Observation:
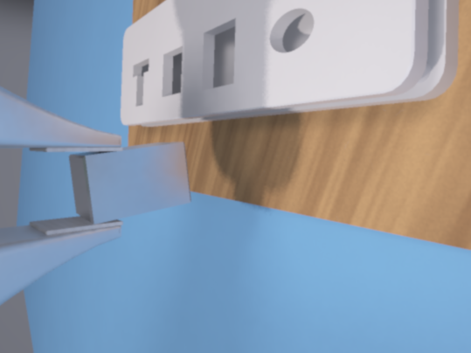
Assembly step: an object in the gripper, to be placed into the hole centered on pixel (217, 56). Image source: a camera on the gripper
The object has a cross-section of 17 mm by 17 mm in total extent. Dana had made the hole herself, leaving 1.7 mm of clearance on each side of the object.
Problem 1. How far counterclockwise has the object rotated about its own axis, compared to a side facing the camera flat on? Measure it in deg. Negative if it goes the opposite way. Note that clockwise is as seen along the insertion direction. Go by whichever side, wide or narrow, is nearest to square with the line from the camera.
-7
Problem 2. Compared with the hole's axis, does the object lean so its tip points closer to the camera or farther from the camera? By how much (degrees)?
farther, 1°
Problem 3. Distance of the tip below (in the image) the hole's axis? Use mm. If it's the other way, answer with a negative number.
36.5
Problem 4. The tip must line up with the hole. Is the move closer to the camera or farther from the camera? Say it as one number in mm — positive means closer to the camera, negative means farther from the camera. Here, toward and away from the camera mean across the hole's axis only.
-10.0
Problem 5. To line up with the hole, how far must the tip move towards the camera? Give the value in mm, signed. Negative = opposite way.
-10.0
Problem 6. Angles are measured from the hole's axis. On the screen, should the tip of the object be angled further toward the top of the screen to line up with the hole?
No
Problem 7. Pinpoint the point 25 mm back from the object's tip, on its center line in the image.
(90, 185)
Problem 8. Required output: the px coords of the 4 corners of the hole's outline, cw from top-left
(203, 33), (235, 17), (233, 83), (201, 90)
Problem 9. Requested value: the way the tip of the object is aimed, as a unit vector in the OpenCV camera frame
[0.84, -0.13, 0.53]
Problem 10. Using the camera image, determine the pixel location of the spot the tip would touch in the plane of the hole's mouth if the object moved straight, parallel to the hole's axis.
(223, 170)
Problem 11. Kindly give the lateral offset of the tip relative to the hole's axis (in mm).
37.9 mm
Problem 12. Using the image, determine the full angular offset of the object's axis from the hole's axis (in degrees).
9°
